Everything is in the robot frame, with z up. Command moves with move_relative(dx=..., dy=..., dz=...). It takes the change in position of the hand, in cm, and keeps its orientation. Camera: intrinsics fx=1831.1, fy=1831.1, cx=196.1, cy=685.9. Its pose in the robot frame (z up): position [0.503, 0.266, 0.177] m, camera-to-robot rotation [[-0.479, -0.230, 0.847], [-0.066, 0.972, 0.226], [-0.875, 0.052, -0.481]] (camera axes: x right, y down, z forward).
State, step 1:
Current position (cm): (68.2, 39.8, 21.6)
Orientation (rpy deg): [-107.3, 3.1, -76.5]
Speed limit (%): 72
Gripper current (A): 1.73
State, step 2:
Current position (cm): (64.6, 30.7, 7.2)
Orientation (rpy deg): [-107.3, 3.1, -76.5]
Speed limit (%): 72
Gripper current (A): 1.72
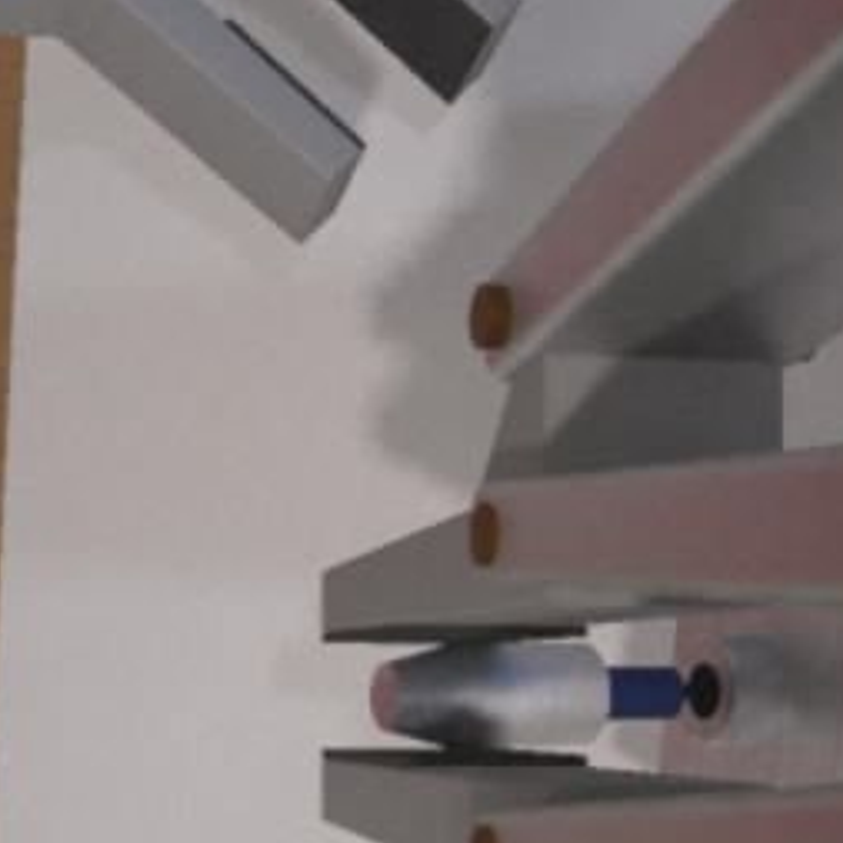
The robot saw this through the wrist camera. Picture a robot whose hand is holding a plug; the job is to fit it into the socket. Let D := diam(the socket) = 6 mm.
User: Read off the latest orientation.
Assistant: [-107.3, 3.1, -76.5]
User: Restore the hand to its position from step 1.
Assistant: move_relative(dx=3.6, dy=9.1, dz=14.4)
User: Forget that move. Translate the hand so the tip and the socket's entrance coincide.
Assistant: move_relative(dx=-0.1, dy=0.0, dz=-0.3)
